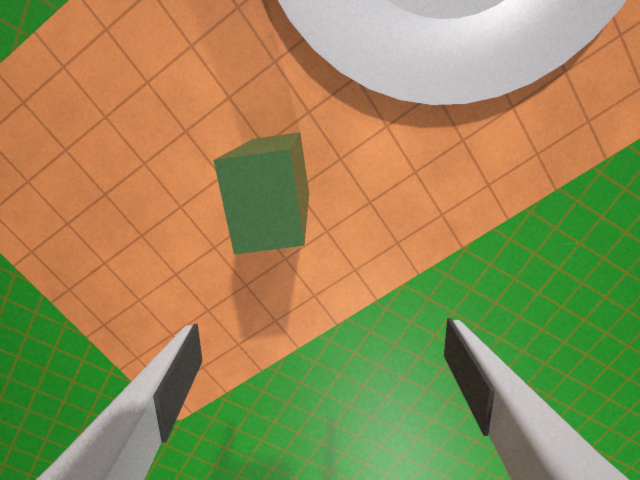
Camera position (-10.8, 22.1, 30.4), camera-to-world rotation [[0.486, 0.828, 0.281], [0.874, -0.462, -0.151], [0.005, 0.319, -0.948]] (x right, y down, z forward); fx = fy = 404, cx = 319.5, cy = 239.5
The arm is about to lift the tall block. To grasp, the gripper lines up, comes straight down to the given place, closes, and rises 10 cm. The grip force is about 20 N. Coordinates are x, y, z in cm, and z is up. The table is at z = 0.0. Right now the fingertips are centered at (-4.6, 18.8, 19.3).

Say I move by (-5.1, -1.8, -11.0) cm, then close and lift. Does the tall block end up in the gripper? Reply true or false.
true

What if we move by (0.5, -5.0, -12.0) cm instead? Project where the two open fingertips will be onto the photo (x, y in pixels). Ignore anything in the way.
(190, 273) and (315, 271)

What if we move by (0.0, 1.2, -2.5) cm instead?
(246, 290) and (455, 286)

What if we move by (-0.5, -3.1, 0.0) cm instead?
(111, 372) and (349, 367)

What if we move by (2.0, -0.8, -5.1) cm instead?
(241, 320) and (412, 316)

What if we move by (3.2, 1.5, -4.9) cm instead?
(298, 321) and (471, 318)

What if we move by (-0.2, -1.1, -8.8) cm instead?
(227, 254) and (374, 251)

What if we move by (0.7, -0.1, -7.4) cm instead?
(247, 270) and (403, 267)

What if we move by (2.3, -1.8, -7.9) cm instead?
(238, 305) and (386, 302)
